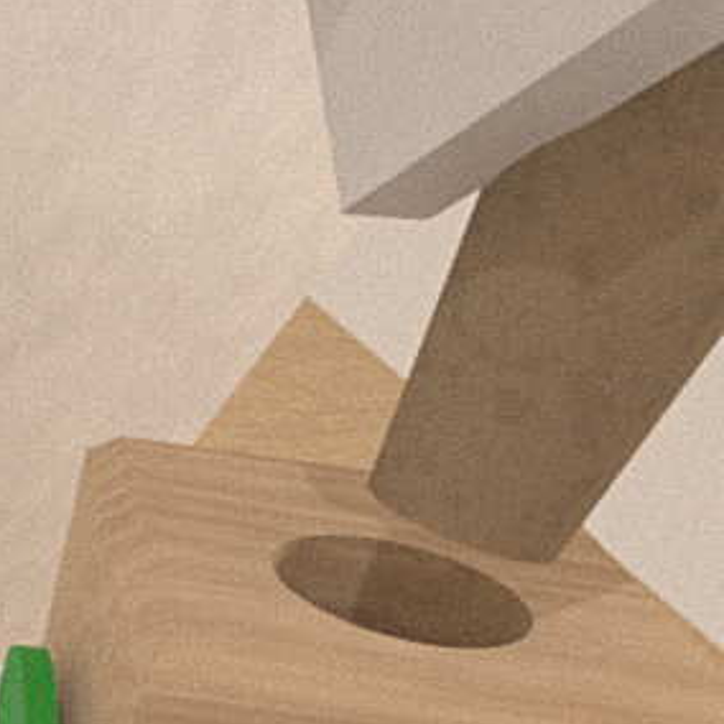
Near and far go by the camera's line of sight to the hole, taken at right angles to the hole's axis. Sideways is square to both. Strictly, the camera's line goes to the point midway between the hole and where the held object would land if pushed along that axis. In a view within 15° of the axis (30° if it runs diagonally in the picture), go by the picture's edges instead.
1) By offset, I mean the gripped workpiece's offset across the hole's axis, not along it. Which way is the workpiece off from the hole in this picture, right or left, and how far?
Right, 1.7 mm
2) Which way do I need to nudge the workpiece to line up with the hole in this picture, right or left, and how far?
Left, 1.7 mm
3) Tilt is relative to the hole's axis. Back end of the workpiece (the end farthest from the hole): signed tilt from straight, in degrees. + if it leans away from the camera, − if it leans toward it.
6°
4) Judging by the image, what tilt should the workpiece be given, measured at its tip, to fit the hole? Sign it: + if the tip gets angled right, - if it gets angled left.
7°
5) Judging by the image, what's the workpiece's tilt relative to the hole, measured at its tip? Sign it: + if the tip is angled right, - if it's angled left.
-7°
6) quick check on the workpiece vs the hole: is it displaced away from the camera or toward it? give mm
toward the camera, 0.7 mm
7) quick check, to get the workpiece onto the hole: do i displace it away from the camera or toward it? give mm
away from the camera, 0.7 mm
